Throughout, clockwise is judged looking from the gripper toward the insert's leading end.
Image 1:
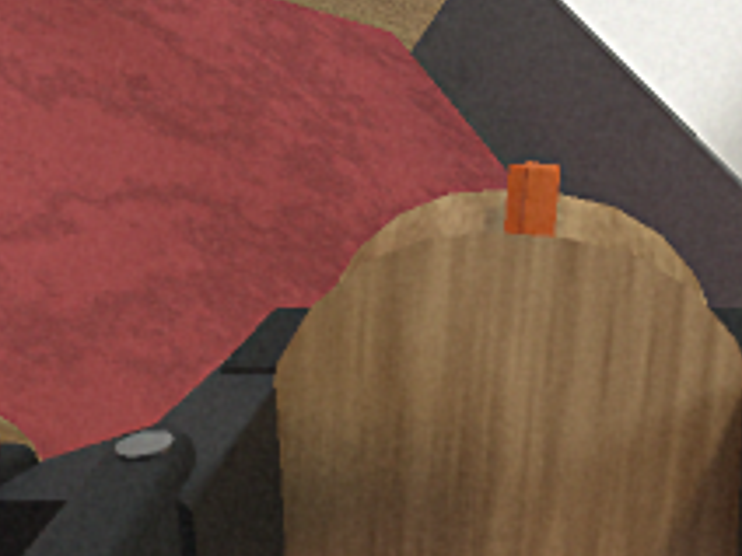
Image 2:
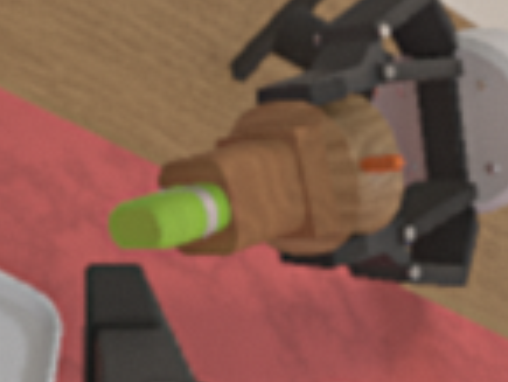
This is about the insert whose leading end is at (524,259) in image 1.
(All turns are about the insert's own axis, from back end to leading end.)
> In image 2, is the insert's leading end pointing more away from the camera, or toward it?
Toward

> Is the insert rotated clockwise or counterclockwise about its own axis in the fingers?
Clockwise

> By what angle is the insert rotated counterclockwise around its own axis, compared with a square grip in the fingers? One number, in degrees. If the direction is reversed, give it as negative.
-5
